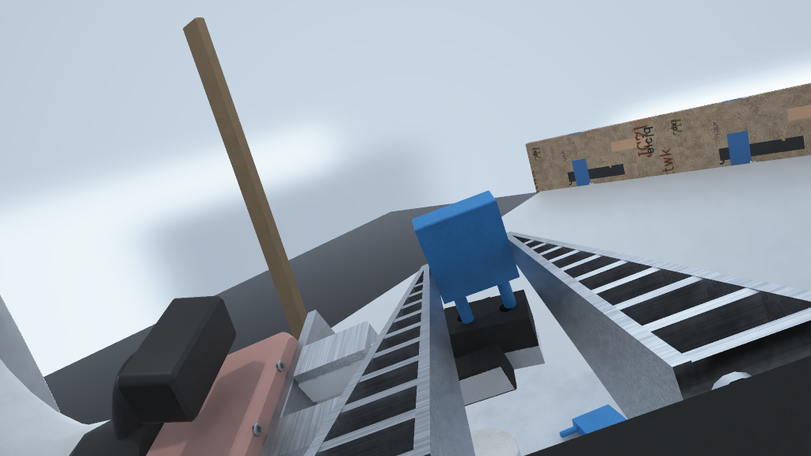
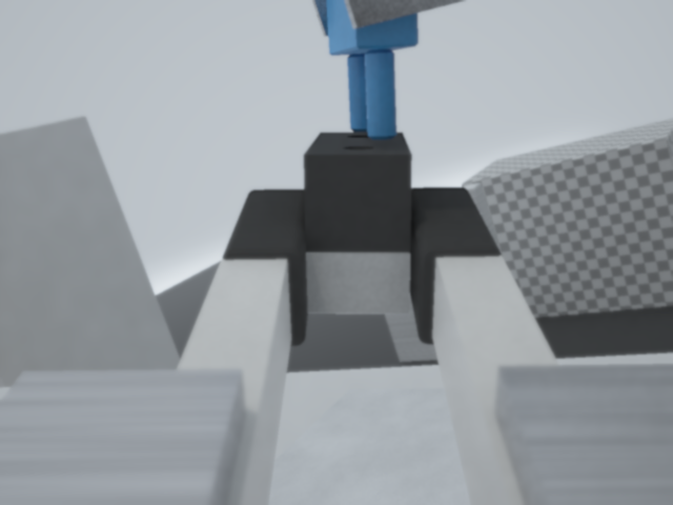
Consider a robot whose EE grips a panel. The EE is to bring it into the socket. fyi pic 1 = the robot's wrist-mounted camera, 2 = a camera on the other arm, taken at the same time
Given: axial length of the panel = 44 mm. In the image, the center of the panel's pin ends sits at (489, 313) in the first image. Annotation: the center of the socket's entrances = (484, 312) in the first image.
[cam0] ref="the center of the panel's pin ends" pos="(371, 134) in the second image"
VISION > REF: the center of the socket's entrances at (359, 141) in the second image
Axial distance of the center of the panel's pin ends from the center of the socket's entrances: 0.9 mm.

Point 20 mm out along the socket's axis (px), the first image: (467, 271)
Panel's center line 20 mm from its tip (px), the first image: (473, 269)
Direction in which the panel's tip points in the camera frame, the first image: [0.35, 0.83, 0.43]
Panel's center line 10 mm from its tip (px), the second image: (369, 72)
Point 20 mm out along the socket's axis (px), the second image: (359, 12)
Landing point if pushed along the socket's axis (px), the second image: (371, 140)
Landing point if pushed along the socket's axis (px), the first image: (490, 314)

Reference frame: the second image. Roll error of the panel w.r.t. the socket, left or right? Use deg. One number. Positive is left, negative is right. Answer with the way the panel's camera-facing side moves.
-12

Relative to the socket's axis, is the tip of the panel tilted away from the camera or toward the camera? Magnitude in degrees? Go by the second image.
1 deg toward

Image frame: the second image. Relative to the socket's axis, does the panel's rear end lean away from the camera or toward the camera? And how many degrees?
1 deg away

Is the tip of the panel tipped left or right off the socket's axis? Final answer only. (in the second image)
Right

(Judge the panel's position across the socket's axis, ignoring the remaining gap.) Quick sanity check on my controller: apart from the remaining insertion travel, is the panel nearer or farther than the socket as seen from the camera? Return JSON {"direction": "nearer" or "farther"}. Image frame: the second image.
{"direction": "farther"}

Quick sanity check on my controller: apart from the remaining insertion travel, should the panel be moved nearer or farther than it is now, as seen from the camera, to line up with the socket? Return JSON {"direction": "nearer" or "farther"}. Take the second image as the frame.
{"direction": "nearer"}

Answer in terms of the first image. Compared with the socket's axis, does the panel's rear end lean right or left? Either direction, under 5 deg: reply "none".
none

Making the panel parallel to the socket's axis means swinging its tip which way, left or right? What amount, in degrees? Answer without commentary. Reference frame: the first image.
1 deg right
